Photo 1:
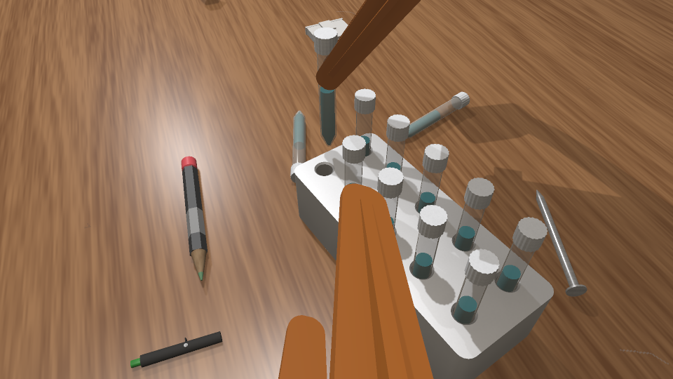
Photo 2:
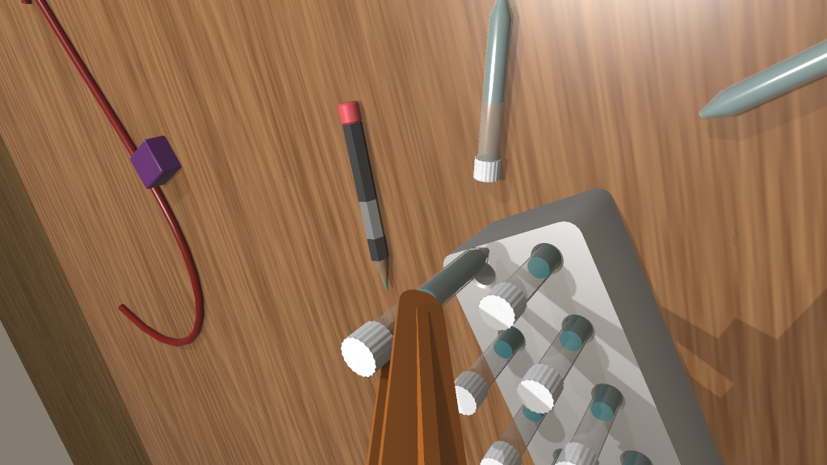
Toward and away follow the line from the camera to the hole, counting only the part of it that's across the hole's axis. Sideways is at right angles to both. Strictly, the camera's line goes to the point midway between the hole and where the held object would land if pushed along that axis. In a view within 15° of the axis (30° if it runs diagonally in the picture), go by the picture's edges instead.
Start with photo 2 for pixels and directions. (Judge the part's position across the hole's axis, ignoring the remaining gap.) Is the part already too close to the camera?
Yes

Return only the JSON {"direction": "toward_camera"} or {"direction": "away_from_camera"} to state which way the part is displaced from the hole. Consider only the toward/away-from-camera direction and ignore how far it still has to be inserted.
{"direction": "toward_camera"}

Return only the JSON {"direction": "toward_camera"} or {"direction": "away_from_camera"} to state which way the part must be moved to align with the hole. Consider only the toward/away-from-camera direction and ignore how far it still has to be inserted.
{"direction": "away_from_camera"}

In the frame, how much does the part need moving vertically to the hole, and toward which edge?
6 mm, toward the bottom edge

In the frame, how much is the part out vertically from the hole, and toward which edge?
6 mm, toward the top edge
